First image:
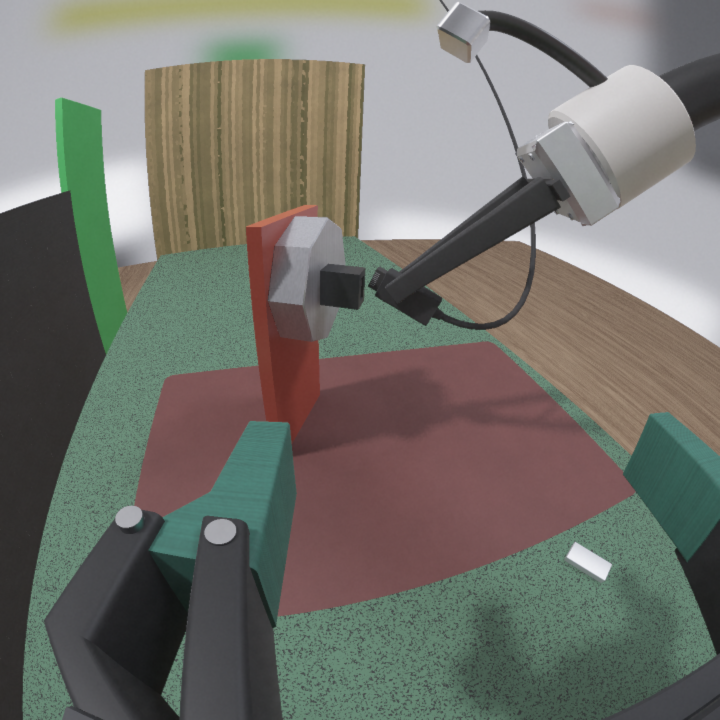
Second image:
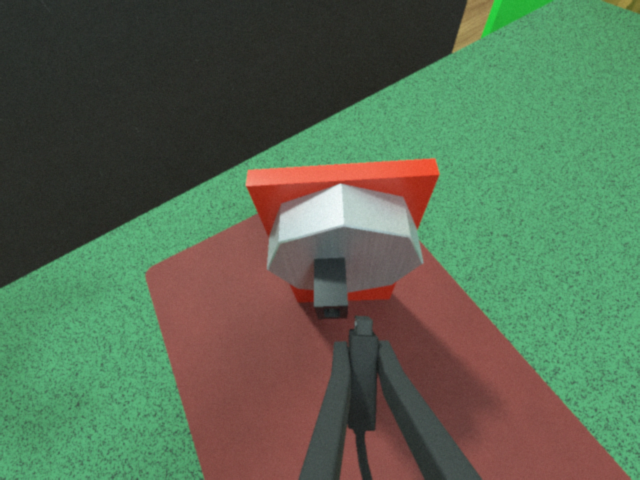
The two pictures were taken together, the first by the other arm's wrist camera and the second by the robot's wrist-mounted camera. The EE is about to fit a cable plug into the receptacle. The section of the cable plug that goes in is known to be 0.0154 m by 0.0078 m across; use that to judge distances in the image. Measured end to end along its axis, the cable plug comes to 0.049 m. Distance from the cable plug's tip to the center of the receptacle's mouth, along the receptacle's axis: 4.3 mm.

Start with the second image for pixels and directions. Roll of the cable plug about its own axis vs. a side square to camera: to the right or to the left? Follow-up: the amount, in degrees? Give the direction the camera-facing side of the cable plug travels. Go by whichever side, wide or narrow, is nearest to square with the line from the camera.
6° right

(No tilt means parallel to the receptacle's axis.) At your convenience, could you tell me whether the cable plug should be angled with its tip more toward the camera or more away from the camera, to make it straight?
Away

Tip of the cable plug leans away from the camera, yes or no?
No

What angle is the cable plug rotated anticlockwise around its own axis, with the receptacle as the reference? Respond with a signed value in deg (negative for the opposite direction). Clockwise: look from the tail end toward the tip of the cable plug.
-2

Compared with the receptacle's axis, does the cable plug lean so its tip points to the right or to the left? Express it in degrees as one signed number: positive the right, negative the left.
+6

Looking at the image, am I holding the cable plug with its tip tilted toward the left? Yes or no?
No

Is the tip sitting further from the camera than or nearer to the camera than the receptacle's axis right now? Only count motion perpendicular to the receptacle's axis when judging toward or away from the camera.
Nearer

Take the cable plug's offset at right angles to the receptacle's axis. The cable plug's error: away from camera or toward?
Toward the camera.
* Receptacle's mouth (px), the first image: (361, 288)
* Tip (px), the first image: (373, 276)
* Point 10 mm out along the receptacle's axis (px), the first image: (376, 290)
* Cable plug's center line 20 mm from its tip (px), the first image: (398, 290)
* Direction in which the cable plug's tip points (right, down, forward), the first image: [-0.85, -0.52, 0.05]
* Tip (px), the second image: (363, 317)
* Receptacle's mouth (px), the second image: (331, 312)
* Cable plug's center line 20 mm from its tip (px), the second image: (361, 358)
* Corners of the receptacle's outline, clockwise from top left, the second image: (323, 308), (339, 308), (340, 316), (324, 317)
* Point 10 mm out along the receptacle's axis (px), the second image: (332, 332)
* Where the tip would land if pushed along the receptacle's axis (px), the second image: (362, 309)
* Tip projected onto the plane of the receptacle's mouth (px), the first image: (367, 275)

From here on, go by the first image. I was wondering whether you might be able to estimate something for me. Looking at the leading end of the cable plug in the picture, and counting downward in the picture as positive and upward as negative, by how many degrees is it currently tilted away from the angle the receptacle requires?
-23°

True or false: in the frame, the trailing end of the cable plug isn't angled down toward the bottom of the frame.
False
